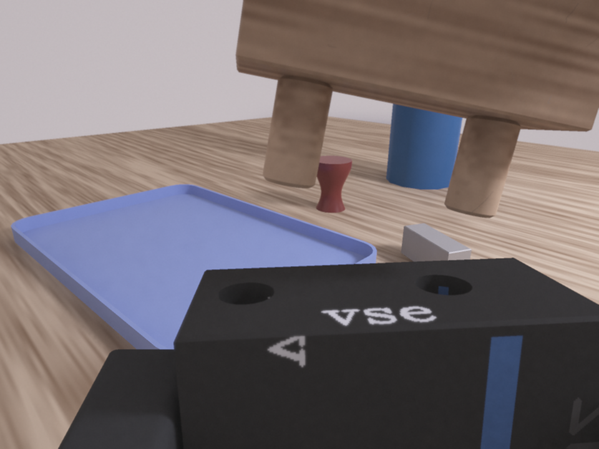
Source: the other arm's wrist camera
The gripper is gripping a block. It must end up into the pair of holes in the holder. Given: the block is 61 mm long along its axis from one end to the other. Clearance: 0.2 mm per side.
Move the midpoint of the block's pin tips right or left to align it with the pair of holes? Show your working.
Leading end at (381, 198), pair of holes at (346, 288)
Gap along the axis ≈ 13.4 mm
Pushed straight in, it lands at (379, 274)
Its miss has a component of 33.3 px right
Scale that way ≈ 6.07 px/mm
Offset = 33.3 / 6.07 = 5.5 mm
Answer: left

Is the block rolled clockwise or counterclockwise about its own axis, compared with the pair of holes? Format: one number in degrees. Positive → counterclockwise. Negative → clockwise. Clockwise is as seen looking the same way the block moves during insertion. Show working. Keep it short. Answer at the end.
Across its leading end, its midline runs from (262, 179) to (489, 215)
Matched to the pair of holes, that would run from (262, 178) to (493, 217)
So it's rolled about 4° counterclockwise
Answer: 4

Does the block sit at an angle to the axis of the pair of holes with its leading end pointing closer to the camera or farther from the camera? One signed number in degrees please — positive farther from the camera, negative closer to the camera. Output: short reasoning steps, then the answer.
If it were straight, the block would be seen about 80° from end-on
It's seen about 83° from end-on
Its tail end leans 83 - 80 = 3° farther from the camera, so its leading end points closer to the camera
Answer: -3

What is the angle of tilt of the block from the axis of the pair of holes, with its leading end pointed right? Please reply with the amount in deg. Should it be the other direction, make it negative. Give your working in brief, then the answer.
Leading end at (381, 198)
30 mm back along its center line: (425, 4)
If it were straight, that would be at (387, 0)
The difference has a component of 39.1 px right
At about 6.85 px/mm, that's 39.1 / 6.85 = 5.7 mm
Its tail end leans asin(5.7 / 30) = 11° that way, so its leading end points left
Answer: -11

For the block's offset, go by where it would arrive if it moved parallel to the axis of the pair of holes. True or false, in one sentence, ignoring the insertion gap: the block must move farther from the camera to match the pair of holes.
False, it must not move farther from the camera.

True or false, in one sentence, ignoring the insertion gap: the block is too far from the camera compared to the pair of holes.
True, it is too far from the camera.

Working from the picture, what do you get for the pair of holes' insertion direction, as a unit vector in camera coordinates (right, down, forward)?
[0.02, 0.97, 0.23]

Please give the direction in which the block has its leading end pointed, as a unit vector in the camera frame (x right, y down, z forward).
[-0.18, 0.96, 0.22]
